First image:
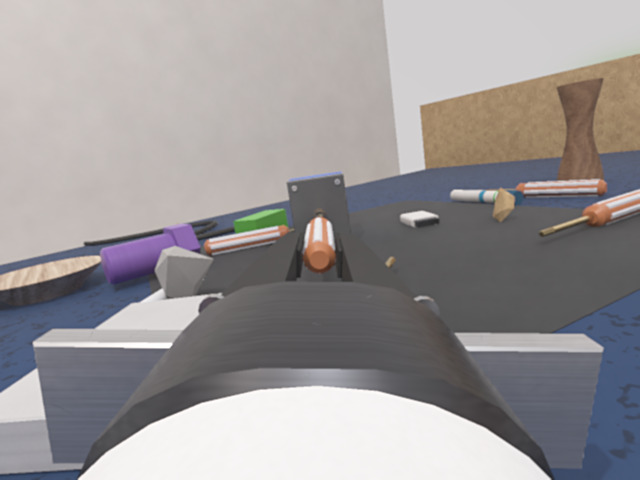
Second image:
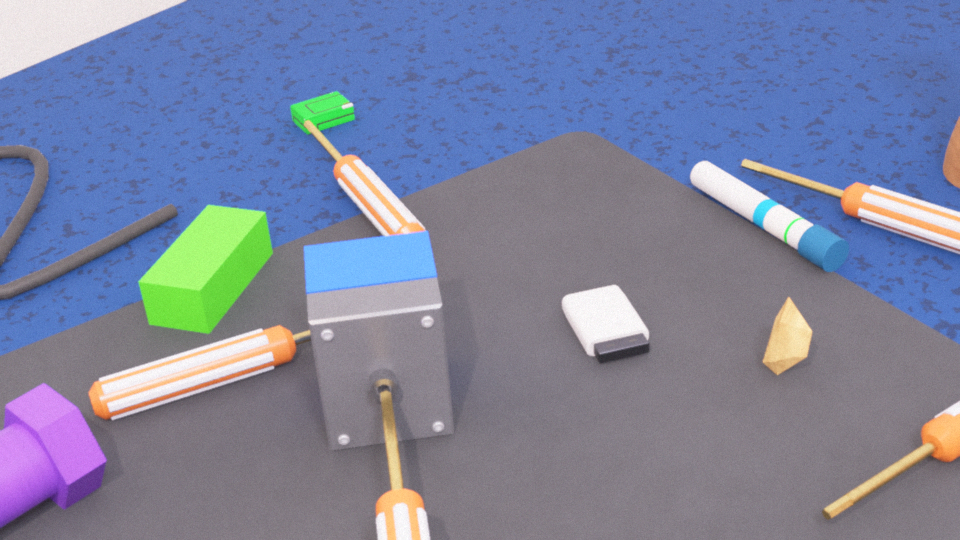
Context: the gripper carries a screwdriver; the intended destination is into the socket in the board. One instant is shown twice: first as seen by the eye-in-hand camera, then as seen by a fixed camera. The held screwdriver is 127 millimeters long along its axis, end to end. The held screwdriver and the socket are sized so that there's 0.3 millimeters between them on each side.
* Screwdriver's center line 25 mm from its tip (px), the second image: (391, 444)
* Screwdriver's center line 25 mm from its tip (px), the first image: (319, 221)

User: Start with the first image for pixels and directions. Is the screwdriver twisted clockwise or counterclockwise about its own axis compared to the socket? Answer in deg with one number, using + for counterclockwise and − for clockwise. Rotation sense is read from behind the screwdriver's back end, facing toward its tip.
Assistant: -9

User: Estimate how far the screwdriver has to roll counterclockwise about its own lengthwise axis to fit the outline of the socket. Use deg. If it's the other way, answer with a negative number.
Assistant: 9
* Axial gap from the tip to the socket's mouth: 2 mm
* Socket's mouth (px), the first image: (319, 214)
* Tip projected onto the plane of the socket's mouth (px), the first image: (319, 215)
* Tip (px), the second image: (385, 394)
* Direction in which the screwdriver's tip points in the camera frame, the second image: [-0.14, -0.55, 0.82]

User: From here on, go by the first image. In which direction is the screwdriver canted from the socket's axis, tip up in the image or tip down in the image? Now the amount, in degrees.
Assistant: 0°

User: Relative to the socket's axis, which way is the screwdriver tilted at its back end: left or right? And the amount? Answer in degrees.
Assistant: 0°

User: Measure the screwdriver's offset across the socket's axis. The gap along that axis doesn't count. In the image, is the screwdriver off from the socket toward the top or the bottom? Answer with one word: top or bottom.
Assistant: bottom

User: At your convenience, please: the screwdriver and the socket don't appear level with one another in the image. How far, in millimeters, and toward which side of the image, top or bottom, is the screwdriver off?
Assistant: Toward the bottom, 1 mm
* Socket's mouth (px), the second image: (383, 390)
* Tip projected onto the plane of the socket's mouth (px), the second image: (385, 391)
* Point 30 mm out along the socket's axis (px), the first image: (319, 220)
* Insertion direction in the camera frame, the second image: [-0.14, -0.55, 0.82]
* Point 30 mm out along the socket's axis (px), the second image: (391, 449)
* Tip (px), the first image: (319, 215)
